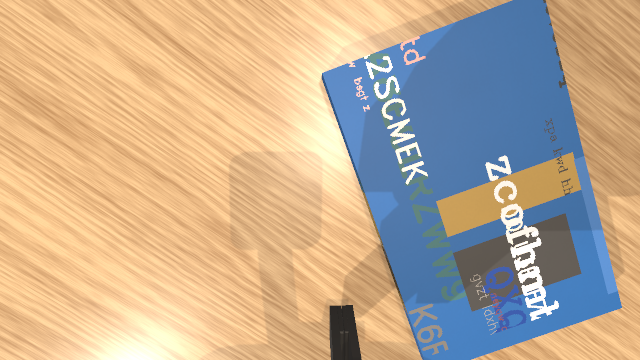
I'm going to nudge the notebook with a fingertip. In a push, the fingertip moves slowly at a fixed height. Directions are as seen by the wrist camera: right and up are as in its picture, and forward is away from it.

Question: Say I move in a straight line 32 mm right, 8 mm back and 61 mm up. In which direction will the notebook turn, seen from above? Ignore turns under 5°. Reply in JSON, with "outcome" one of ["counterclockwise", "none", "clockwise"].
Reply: {"outcome": "clockwise"}

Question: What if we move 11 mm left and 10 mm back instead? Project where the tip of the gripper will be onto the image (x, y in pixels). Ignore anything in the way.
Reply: (315, 332)

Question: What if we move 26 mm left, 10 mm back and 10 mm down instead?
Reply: (278, 356)
